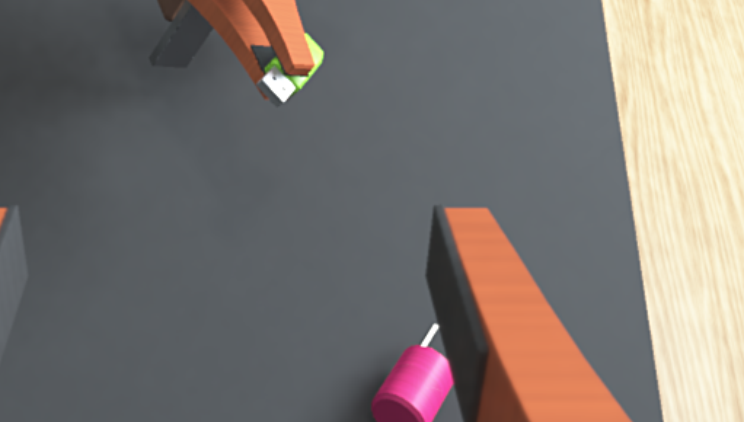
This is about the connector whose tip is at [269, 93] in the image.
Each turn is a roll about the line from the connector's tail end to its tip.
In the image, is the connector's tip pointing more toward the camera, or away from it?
toward
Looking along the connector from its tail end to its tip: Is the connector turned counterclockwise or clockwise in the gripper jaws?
counterclockwise
